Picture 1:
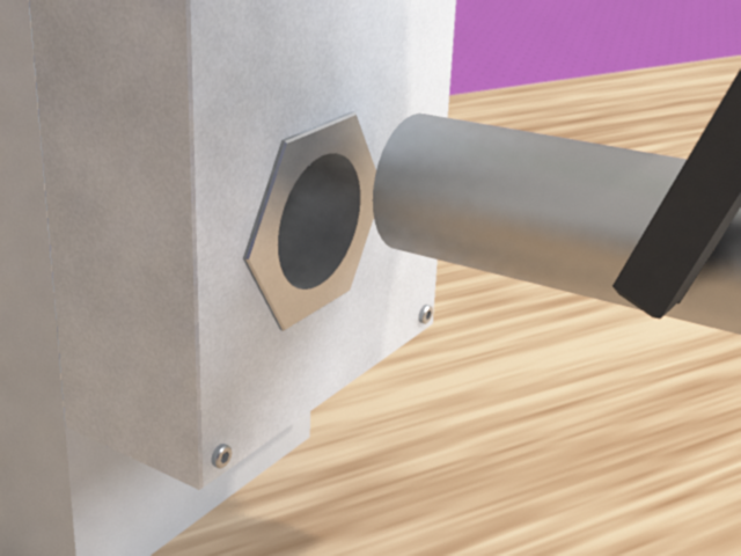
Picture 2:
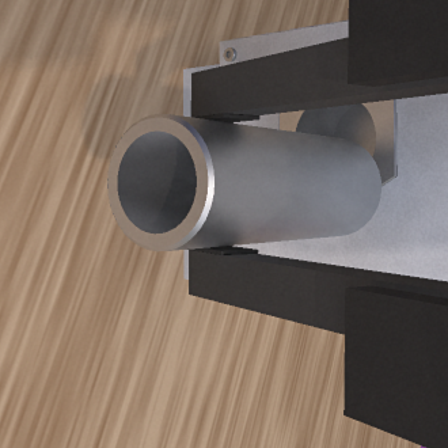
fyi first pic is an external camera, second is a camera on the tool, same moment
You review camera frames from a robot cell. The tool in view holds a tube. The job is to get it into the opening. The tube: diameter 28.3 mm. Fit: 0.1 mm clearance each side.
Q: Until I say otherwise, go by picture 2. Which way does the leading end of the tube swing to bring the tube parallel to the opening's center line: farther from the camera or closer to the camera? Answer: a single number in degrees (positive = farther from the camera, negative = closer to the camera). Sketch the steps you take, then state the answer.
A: If it were straight, the tube would be seen about 30° from end-on
It's seen about 26° from end-on
Its tail end leans 30 - 26 = 4° closer to the camera, so its leading end points farther from the camera
So: -4

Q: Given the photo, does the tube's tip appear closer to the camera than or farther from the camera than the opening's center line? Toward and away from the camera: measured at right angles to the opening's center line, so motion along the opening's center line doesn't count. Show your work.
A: Picture 2: leading end at (335, 187), opening at (333, 139)
Picture 1: leading end at (411, 182), opening at (321, 222)
Let g be the gap along the axis, d the offset away from picture 2's camera, and s the offset downward in picture 2
s ≈ 14.0 mm
In picture 2 it looks -2.0 mm out along the axis: 0.5 g + 0.86 d - 0.05 s = -2.0
In picture 1 it looks 15.2 mm out along the axis: 0.84 g + 0.21 d + 0.49 s = 15.2
Solving: g = 12.1 mm, d = -8.5 mm
So: Closer

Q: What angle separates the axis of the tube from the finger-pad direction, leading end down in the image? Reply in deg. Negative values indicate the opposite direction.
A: 0

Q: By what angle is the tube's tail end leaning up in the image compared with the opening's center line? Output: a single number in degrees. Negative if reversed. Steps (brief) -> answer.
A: Leading end at (335, 187)
50 mm back along its center line: (239, 184)
If it were straight, that would be at (229, 186)
The difference has a component of 2.3 px up in the image
At about 4.21 px/mm, that's 2.3 / 4.21 = 0.5 mm
Its tail end leans asin(0.5 / 50) = 1° that way, so its leading end points down in the image
So: 1
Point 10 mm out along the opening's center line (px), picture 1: (361, 234)
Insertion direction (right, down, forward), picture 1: [-0.83, -0.27, 0.49]
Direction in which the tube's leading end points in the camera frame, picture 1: [-0.83, -0.22, 0.52]
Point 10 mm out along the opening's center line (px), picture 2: (316, 138)
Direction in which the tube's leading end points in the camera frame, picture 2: [0.59, 0.02, 0.81]
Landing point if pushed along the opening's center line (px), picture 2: (355, 187)
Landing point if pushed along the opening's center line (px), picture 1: (363, 168)
